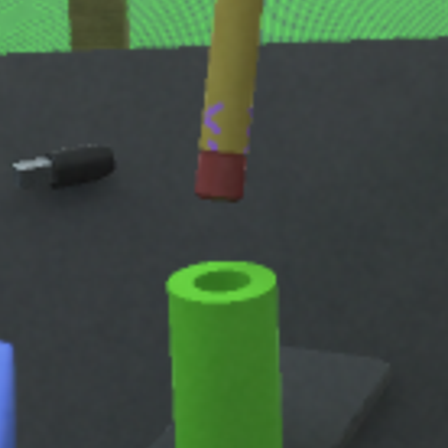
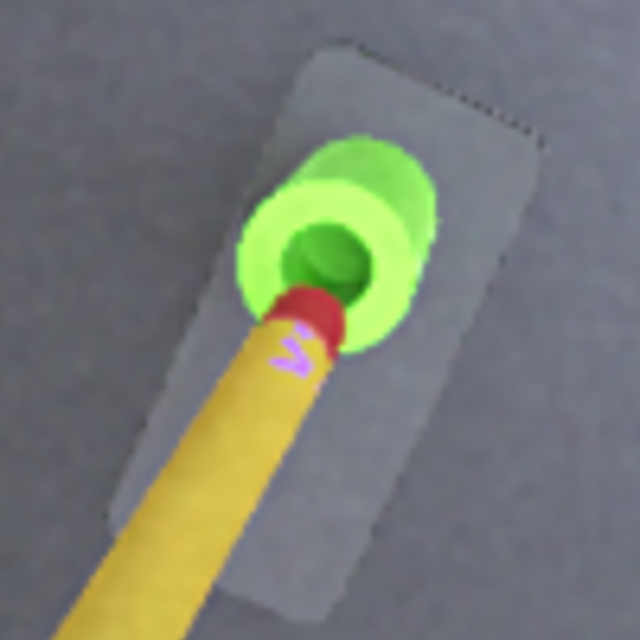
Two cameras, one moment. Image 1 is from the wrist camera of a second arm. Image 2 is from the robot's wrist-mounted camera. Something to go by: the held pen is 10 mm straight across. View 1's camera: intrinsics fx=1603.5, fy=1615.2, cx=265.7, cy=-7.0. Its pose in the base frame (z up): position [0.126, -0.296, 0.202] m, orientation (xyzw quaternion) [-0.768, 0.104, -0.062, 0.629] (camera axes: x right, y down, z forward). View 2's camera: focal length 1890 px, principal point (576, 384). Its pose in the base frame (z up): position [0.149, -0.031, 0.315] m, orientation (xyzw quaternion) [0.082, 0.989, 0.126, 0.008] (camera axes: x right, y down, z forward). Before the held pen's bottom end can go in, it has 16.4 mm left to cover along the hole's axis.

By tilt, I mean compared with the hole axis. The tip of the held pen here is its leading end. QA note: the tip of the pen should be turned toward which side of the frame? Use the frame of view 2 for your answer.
Left
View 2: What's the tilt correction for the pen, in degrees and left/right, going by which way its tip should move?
9° left
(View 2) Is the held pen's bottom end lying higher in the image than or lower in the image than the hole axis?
lower
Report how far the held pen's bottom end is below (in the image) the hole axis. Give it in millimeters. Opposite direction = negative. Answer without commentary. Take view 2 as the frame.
3.0
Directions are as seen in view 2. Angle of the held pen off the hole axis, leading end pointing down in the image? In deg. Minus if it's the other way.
-15
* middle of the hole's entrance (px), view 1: (222, 281)
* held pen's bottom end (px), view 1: (218, 199)
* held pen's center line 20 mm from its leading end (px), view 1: (228, 102)
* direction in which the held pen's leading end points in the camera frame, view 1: [-0.10, 0.99, -0.07]
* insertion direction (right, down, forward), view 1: [0.04, 0.98, 0.20]
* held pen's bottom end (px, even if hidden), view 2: (310, 318)
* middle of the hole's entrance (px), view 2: (326, 268)
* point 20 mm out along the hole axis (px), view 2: (306, 300)
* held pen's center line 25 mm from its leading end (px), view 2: (247, 424)
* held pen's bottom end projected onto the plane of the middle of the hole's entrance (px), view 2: (327, 290)
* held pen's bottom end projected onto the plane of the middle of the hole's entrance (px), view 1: (221, 275)
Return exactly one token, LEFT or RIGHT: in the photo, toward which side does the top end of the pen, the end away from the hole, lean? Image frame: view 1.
RIGHT
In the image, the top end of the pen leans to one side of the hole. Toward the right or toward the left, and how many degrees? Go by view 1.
Toward the right, 9°
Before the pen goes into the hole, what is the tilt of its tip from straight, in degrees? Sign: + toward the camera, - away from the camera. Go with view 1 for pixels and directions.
+15°
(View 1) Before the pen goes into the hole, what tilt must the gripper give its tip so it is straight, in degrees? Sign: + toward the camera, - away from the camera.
-15°
